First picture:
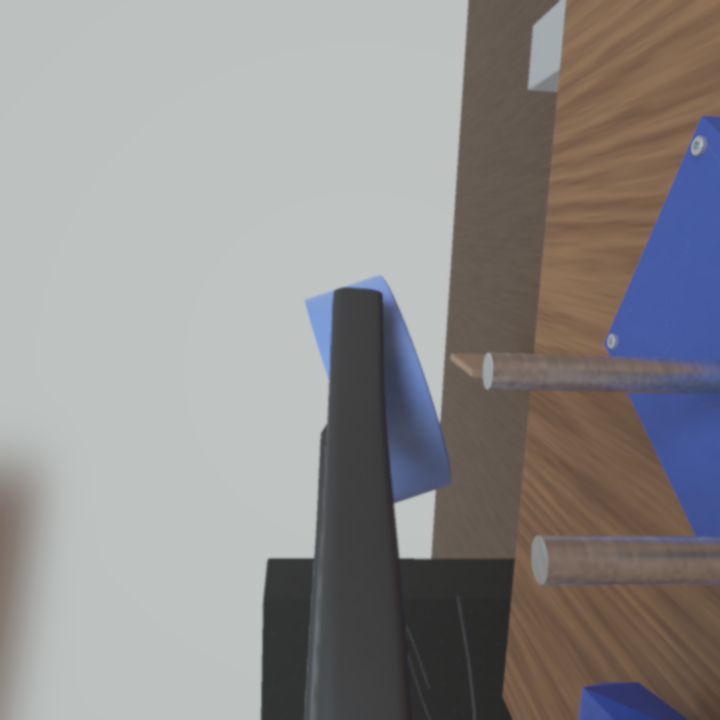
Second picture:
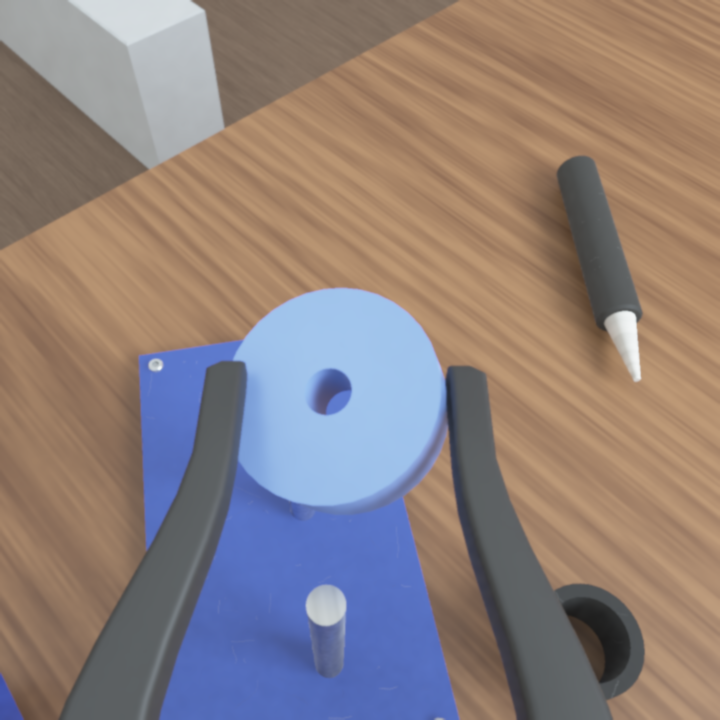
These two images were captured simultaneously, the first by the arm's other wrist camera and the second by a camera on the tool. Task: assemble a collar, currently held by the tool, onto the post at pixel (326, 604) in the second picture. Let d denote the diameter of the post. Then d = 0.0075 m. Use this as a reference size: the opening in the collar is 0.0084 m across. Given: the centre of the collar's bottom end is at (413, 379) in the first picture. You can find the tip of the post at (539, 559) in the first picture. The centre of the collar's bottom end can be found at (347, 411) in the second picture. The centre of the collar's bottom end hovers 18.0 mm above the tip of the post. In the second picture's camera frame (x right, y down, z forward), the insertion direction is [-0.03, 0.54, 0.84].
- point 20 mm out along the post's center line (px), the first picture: (413, 559)
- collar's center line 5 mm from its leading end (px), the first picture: (386, 388)
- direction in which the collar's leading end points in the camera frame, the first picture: [0.95, -0.32, 0.02]
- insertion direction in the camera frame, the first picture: [1.00, 0.03, 0.09]
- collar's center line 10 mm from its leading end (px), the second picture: (333, 397)
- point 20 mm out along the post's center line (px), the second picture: (324, 574)
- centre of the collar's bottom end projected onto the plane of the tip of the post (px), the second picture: (346, 453)
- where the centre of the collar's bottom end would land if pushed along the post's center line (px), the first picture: (513, 382)
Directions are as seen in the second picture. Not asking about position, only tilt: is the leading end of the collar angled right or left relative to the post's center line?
right
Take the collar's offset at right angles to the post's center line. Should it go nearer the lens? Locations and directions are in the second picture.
Yes
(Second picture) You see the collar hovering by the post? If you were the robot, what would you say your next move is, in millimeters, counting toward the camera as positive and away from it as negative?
+31 mm
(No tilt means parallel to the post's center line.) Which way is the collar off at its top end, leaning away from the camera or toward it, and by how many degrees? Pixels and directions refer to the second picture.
Toward the camera, 14.0°
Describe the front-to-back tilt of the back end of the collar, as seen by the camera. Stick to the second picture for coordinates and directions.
Leaning toward the camera
